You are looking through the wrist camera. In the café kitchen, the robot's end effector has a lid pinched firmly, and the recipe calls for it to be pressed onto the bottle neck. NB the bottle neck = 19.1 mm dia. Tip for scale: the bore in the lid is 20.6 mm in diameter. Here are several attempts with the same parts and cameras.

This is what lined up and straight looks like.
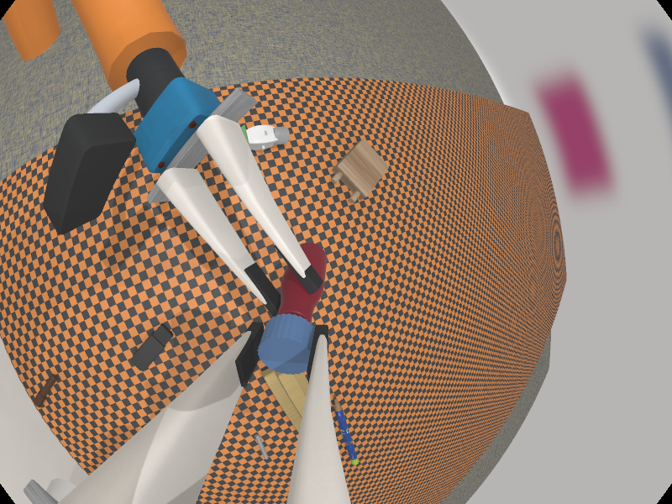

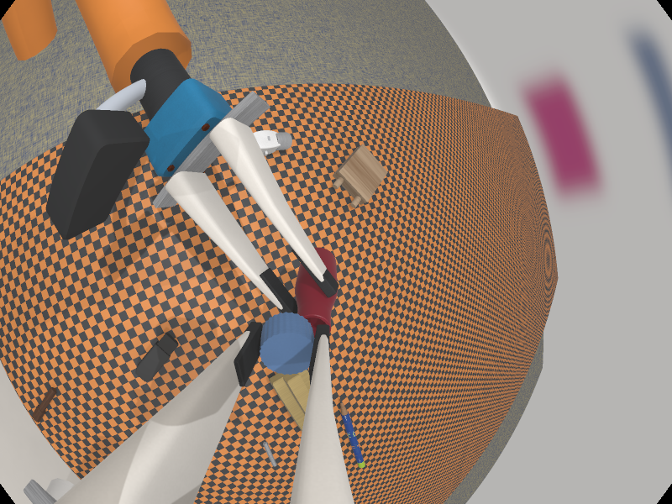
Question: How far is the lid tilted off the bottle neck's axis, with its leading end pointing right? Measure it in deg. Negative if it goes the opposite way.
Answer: -8
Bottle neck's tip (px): (313, 328)

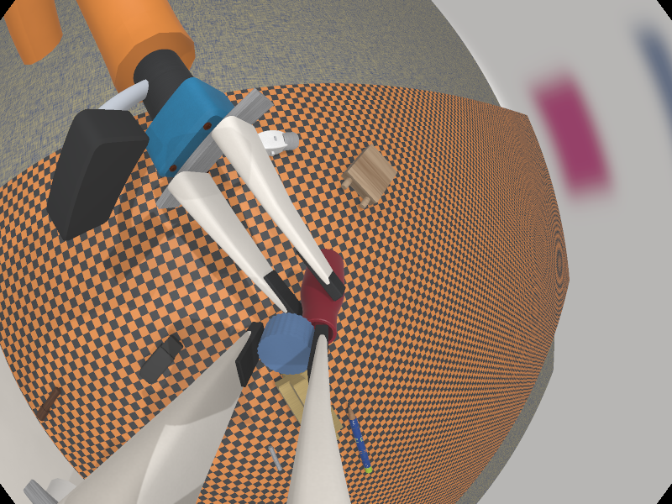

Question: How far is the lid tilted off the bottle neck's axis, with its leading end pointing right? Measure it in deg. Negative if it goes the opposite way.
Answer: 0
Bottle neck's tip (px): (317, 333)
